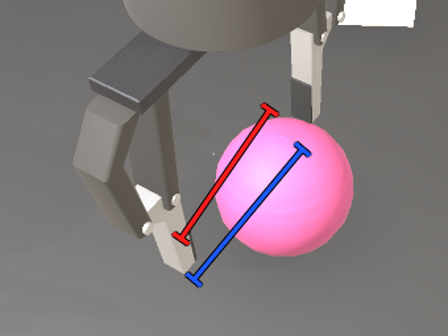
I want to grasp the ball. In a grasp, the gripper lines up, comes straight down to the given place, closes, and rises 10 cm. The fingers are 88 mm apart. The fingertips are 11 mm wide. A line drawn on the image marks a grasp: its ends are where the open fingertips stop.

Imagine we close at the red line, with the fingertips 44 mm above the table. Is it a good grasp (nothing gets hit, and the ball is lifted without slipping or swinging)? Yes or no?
No
